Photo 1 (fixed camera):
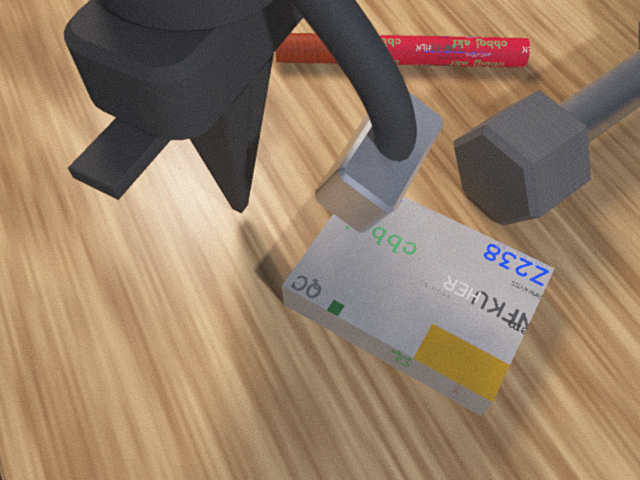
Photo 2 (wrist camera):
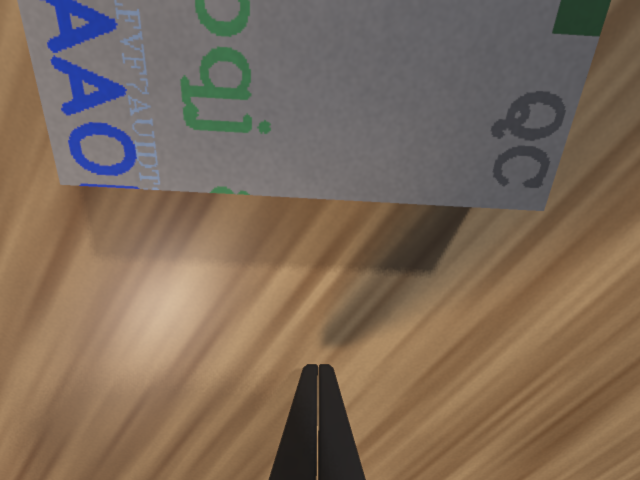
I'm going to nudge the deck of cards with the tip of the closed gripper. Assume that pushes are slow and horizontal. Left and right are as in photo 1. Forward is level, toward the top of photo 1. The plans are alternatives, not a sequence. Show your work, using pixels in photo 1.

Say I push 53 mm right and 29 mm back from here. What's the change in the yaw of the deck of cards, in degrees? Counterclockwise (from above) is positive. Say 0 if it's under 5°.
Center of mass: [416, 287]
Path: [240, 208] to [353, 261]
The line of the push goes through the center of mass.
That leaves almost no lever to turn it.
Answer: 0

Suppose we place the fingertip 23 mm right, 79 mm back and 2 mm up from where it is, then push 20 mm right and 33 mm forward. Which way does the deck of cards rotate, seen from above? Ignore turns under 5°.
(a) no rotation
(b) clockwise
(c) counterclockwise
Center of mass: [416, 287]
Path: [283, 366] to [331, 293]
Looking along the push, its line passes 30 mm left of the center of mass.
Pushing on the left turns it clockwise.
Answer: b
